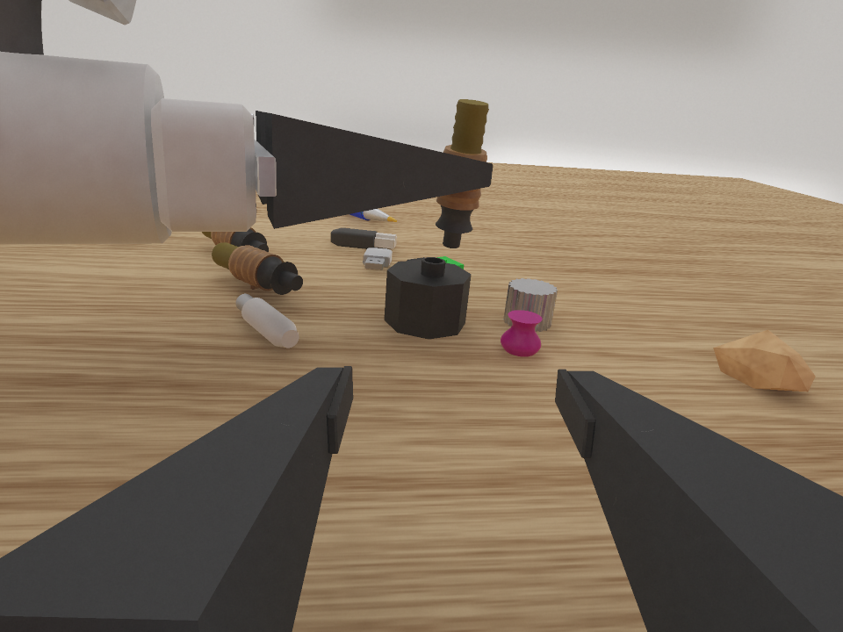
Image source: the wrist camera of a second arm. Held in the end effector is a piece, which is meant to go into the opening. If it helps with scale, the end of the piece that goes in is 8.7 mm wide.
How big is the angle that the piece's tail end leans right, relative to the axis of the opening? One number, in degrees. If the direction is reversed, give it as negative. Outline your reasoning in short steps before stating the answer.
Tip at (451, 245)
50 mm back along its center line: (466, 144)
If it were straight, that would be at (461, 141)
The difference has a component of 5.0 px right
At about 2.16 px/mm, that's 5.0 / 2.16 = 2.3 mm
Its tail end leans asin(2.3 / 50) = 3° that way, so its tip points left
Answer: 3
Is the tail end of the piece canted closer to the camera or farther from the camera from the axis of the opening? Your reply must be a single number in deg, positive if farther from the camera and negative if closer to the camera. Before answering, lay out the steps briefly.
If it were straight, the piece would be seen about 75° from end-on
It's seen about 68° from end-on
Its tail end leans 75 - 68 = 7° closer to the camera, so its tip points farther from the camera
Answer: -7
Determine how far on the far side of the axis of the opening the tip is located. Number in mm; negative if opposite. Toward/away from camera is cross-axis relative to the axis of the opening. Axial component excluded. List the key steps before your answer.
Tip at (451, 245), opening at (433, 260)
Gap along the axis ≈ 8.1 mm
Pushed straight in, it lands at (449, 260)
Its miss has a component of 1.3 px farther from the camera
Scale that way ≈ 0.58 px/mm
Offset = 1.3 / 0.58 = 2.2 mm
Answer: 2.2
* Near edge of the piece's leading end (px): (450, 248)
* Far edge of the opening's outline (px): (434, 257)
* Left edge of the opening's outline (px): (424, 259)
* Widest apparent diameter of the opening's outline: 19 px
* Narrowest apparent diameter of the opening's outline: 5 px
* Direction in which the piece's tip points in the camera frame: [-0.11, 0.86, 0.49]
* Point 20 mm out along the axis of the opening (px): (437, 221)
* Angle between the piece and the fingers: 89 deg
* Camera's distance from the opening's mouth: 28.3 cm
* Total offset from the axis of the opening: 8.3 mm
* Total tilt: 7 deg
